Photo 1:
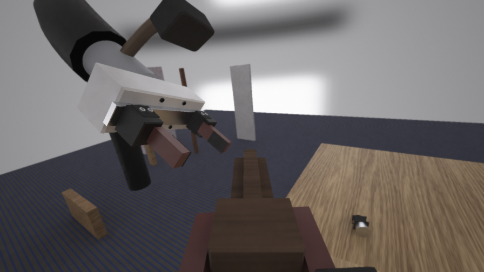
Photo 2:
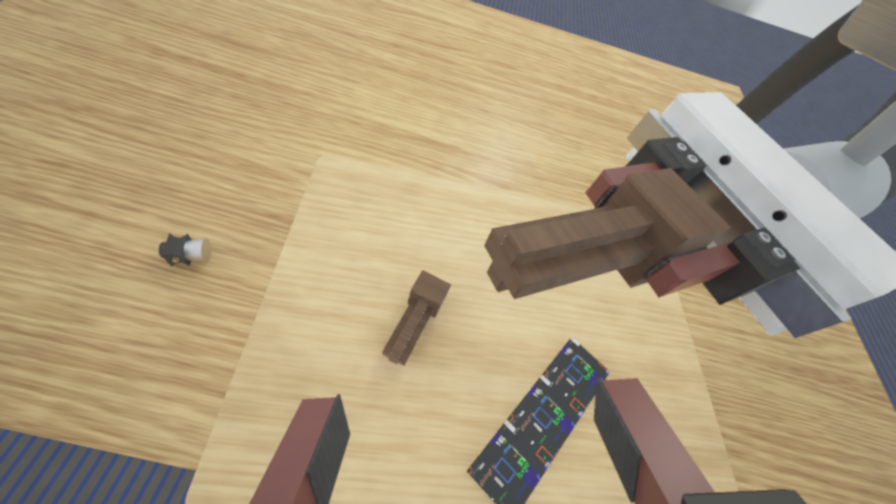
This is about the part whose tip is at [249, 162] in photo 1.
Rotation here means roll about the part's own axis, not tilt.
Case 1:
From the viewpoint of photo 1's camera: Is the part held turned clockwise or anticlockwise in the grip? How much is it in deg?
4° clockwise
